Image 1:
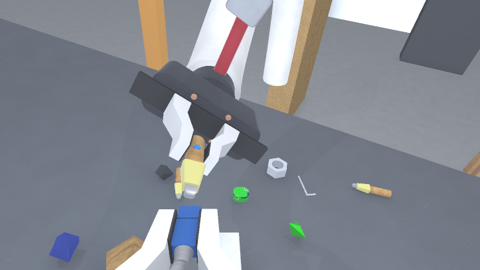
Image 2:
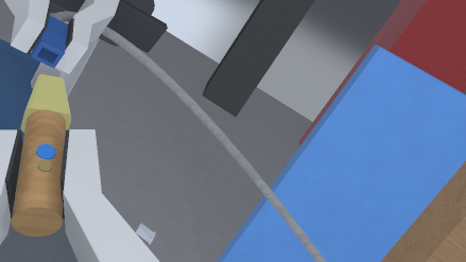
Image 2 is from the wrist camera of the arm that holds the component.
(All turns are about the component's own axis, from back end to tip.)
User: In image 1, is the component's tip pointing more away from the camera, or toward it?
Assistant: toward
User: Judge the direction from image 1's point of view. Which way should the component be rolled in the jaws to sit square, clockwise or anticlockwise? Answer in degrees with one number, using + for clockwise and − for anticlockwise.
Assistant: +15
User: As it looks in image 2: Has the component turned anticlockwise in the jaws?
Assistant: no
